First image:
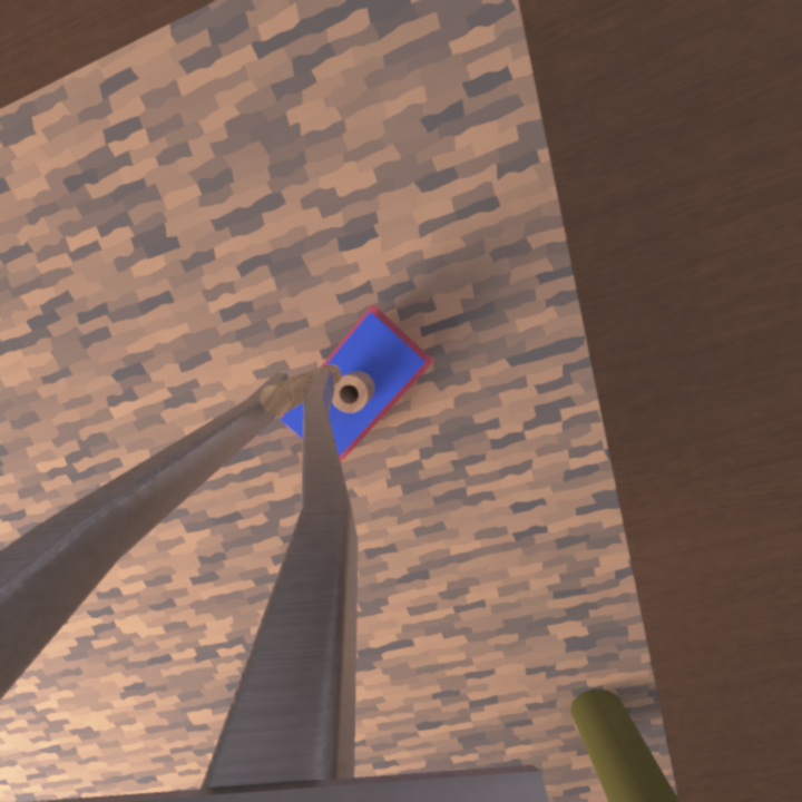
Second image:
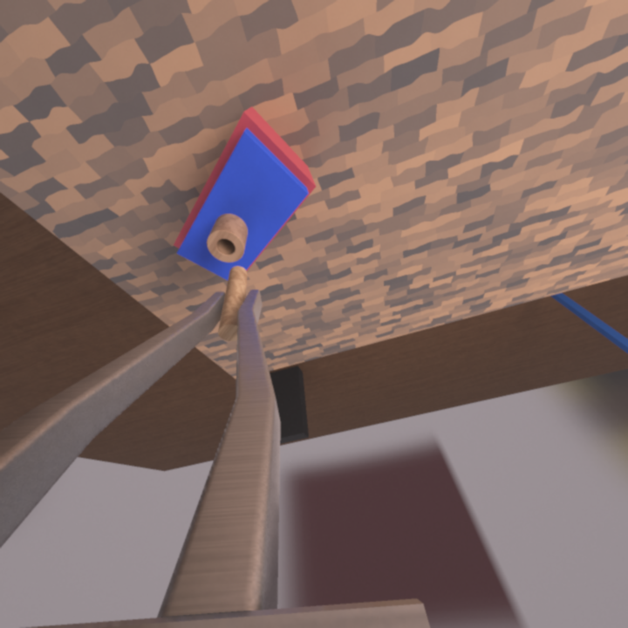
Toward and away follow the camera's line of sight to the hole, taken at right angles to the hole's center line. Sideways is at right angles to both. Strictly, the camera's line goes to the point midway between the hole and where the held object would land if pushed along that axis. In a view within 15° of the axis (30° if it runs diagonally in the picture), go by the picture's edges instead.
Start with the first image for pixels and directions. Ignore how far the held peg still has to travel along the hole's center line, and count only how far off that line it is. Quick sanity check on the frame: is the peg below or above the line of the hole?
Above

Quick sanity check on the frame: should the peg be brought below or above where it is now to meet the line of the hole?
Below

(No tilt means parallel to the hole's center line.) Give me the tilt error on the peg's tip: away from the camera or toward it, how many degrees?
Toward the camera, 6°

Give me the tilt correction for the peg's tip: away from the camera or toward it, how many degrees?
Away from the camera, 6°

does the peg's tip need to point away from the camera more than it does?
yes

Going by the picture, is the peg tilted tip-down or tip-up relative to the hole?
tip-up

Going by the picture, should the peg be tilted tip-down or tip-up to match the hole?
tip-down
